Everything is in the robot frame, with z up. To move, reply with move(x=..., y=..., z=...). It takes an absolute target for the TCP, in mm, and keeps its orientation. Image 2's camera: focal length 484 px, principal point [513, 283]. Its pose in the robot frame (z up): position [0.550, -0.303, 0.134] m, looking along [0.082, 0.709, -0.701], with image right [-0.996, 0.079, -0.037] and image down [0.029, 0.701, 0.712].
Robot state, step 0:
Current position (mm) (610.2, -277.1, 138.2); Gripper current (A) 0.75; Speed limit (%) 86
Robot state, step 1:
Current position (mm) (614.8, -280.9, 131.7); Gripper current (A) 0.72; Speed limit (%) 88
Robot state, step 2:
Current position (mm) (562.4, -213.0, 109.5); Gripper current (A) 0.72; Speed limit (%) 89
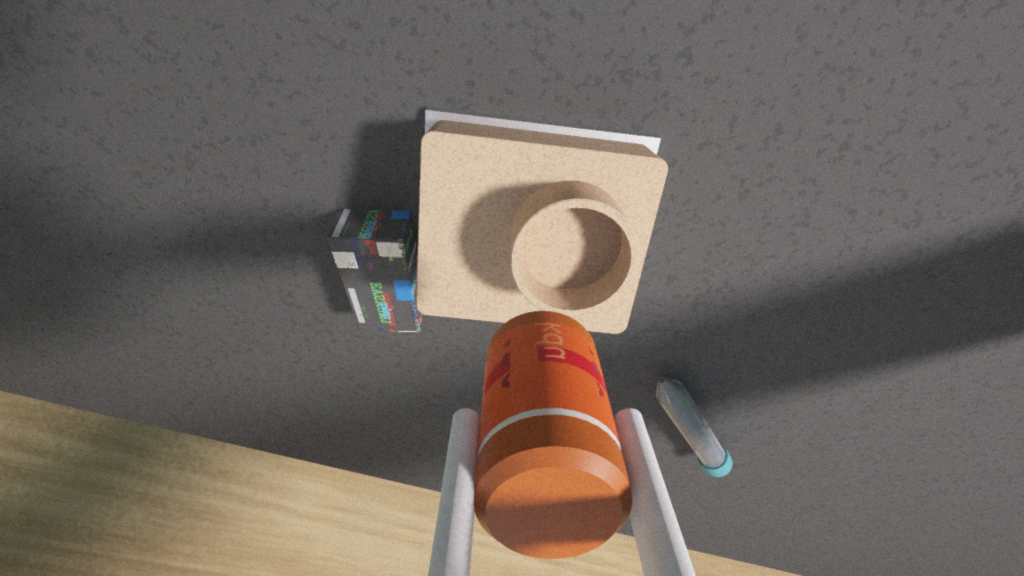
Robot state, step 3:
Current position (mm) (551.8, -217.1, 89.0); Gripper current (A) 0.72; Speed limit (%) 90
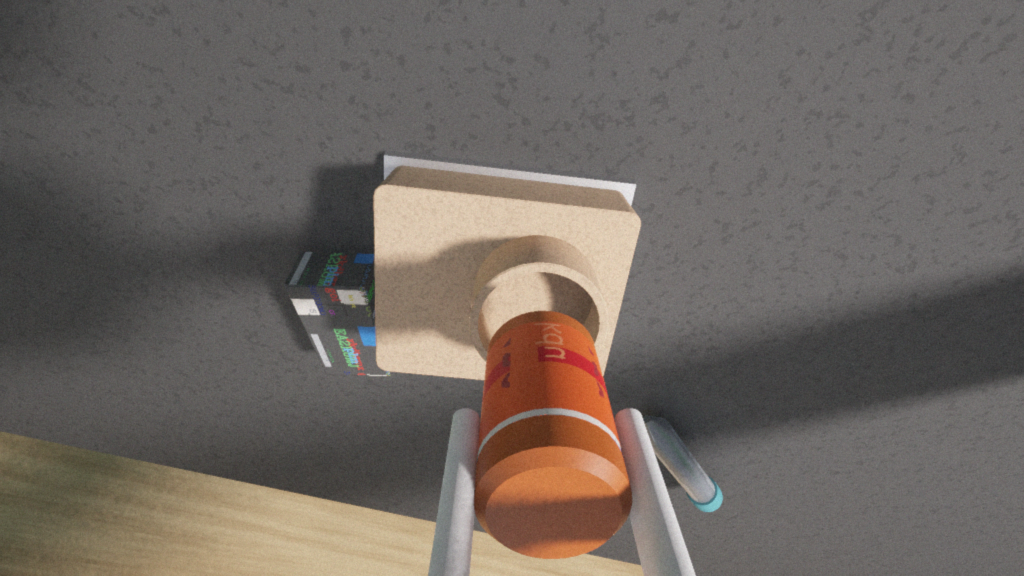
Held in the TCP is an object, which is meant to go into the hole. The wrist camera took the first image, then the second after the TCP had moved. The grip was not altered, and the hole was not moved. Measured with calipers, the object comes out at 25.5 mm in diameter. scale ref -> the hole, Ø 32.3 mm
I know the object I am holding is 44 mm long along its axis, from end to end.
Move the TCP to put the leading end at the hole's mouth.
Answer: move(x=552.6, y=-211.4, z=76.3)
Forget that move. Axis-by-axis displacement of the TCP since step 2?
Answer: (-10.6, -4.1, -20.5)
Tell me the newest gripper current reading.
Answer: 0.72 A
